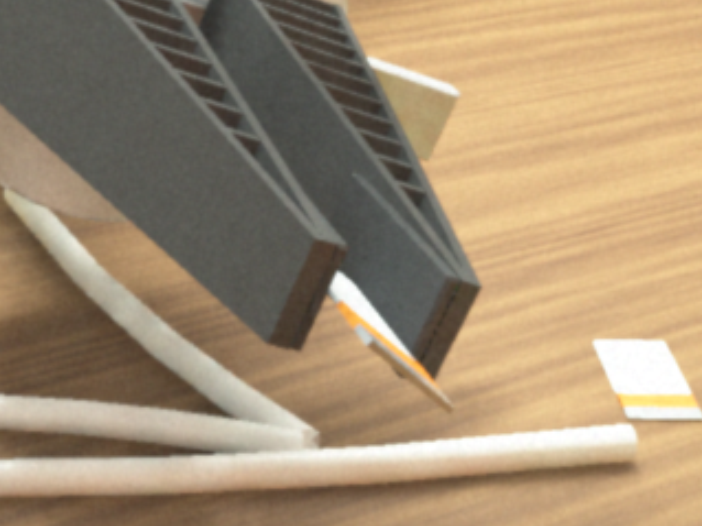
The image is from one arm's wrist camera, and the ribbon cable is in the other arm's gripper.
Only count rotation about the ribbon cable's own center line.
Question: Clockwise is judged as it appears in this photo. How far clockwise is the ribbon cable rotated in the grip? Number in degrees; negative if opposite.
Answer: 22
